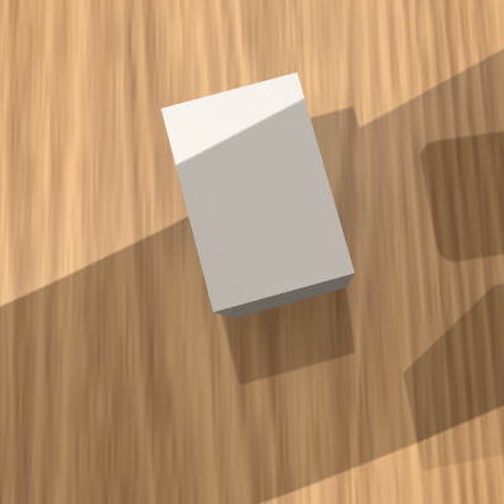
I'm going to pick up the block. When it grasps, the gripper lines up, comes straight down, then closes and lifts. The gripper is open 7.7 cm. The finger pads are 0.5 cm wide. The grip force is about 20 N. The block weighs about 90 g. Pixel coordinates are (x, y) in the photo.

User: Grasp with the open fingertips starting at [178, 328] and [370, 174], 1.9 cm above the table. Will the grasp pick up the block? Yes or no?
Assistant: Yes
